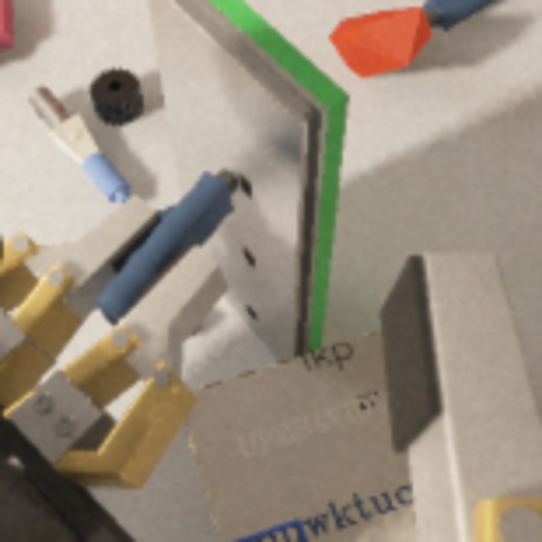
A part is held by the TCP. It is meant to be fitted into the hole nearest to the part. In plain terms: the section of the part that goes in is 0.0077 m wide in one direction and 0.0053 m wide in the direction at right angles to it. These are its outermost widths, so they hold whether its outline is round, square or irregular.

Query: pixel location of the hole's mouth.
[245, 185]
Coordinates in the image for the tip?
[230, 177]
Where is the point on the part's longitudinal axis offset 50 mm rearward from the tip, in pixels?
[117, 313]
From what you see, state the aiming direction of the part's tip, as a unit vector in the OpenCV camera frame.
[0.58, -0.73, 0.35]
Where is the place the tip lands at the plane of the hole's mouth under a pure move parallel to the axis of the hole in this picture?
[235, 174]
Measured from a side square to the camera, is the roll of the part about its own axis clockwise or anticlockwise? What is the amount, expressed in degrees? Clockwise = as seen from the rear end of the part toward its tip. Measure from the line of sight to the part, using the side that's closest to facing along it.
Hard to tell from this view: probably between 15° clockwise and 44° anticlockwise. A closer look or another angle would help.
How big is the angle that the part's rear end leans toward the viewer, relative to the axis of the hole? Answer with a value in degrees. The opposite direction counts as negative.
4
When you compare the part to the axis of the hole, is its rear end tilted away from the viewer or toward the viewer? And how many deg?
Toward, 4°
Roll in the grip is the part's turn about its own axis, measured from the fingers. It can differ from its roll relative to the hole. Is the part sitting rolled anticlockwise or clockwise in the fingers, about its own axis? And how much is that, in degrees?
Hard to tell from this view: probably between 51° clockwise and 8° anticlockwise. A closer look or another angle would help.
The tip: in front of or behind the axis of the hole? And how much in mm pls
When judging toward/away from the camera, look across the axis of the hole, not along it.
Unclear from this view: somewhere between 5.0 mm in front and 8.0 mm behind. I'd look again from closer, or from another side.
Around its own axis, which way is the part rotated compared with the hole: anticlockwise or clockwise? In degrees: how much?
Unclear from this view: somewhere between 16° clockwise and 43° anticlockwise. A closer look or another angle would help.
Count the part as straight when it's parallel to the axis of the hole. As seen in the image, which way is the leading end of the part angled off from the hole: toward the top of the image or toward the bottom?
top
